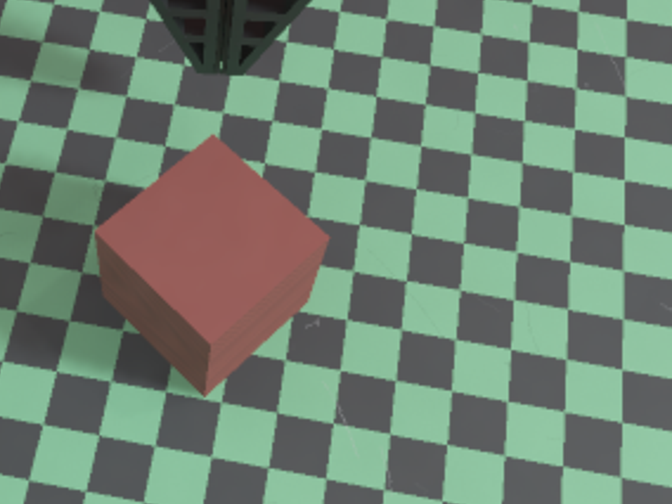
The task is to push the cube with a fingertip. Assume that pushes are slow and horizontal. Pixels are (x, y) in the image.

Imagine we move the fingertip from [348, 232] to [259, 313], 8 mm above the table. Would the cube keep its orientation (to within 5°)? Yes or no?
No
